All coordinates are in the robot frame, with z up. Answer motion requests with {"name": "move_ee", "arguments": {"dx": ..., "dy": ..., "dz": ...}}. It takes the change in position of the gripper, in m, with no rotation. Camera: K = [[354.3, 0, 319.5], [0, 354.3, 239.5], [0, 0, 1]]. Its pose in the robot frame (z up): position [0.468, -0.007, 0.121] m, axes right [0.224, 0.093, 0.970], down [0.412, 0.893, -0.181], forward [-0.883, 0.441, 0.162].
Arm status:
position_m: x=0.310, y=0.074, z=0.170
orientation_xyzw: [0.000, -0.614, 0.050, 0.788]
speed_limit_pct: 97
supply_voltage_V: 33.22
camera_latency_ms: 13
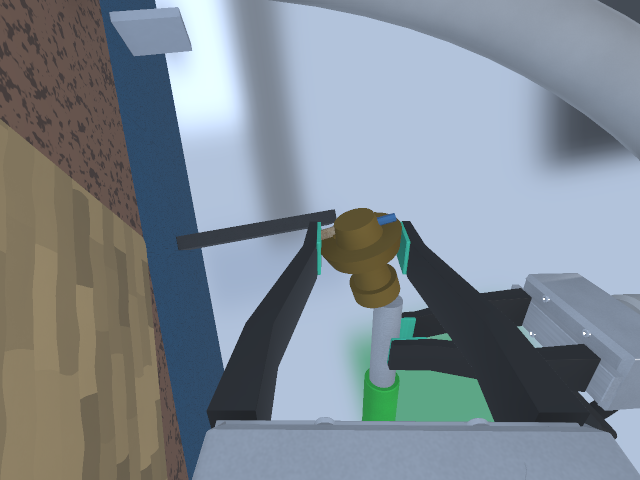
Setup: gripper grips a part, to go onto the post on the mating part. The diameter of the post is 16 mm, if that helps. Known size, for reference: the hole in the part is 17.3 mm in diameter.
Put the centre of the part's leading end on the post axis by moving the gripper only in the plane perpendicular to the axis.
{"name": "move_ee", "arguments": {"dx": 0.001, "dy": 0.001, "dz": 0.007}}
